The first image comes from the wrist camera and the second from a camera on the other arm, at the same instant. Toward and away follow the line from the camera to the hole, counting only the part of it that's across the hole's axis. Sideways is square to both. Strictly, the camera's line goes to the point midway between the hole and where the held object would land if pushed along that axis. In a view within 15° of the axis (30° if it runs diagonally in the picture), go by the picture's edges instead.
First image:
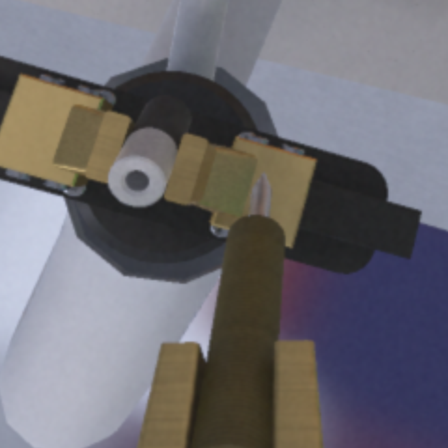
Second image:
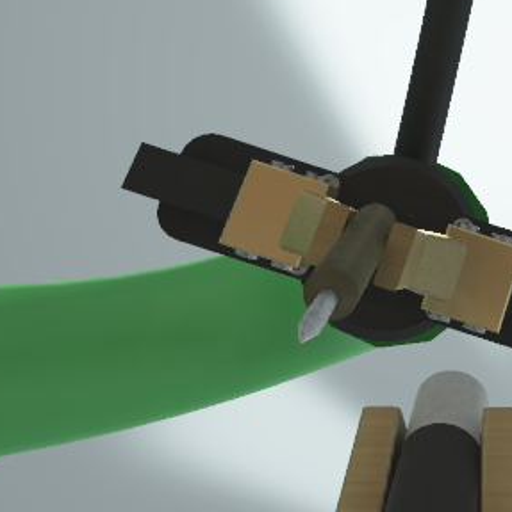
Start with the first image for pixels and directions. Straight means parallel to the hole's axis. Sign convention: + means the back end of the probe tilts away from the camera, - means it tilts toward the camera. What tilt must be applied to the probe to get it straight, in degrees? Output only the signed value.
-5
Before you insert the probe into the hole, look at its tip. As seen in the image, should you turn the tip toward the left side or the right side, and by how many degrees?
The right side, 2 degrees
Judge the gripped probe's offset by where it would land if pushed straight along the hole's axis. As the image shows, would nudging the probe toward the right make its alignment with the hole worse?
Yes
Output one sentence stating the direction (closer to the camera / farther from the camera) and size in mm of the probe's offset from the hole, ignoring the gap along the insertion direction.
The probe is 8.0 mm closer to the camera.
